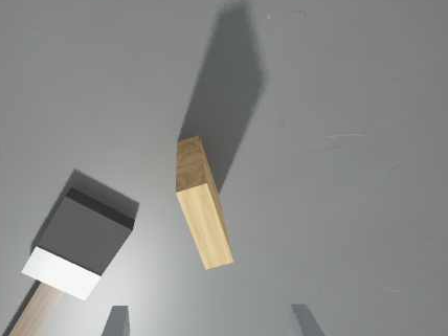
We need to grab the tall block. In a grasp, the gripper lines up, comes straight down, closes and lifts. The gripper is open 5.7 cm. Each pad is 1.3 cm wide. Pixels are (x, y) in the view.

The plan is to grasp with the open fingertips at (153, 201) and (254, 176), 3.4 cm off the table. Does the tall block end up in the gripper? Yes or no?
Yes
